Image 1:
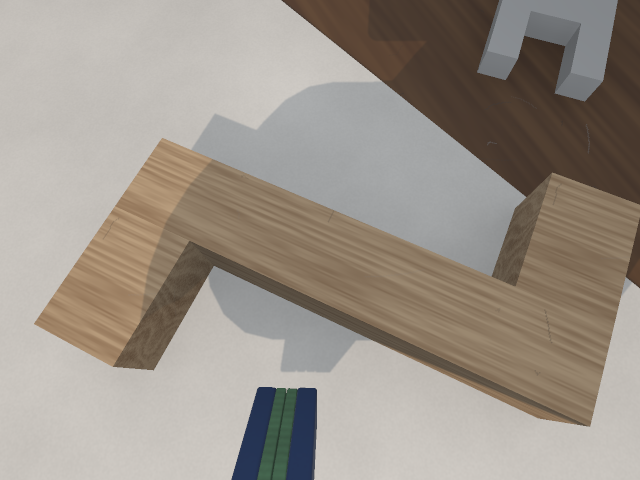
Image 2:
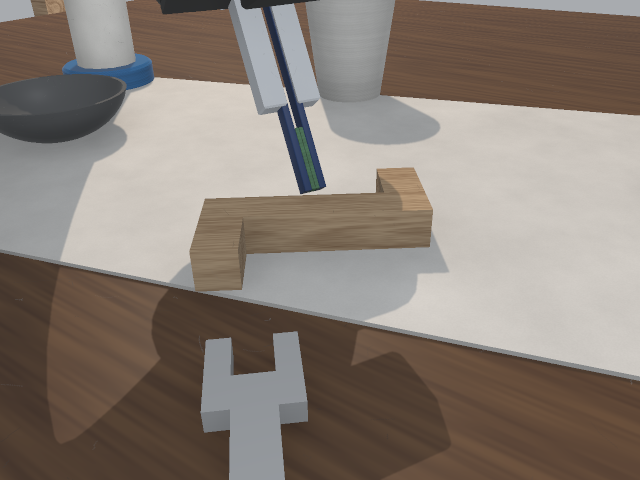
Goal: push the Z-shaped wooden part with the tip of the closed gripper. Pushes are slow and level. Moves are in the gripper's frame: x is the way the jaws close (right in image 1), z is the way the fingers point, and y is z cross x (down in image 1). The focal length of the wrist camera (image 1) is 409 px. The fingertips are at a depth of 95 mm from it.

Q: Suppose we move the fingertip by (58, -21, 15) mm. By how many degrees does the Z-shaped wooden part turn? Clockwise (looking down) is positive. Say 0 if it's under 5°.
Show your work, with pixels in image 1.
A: The push goes from (287, 404) to (523, 298).
In image 1, it goes mostly right.
The center of mass is at (345, 274).
The push's line passes below the center of mass.
Pushing right, below the center of mass, turns it counterclockwise.
Answer: -19

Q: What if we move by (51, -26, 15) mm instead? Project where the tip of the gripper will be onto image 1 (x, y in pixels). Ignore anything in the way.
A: (496, 280)

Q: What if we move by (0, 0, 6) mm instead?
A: (289, 389)

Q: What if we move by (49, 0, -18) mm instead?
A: (540, 473)
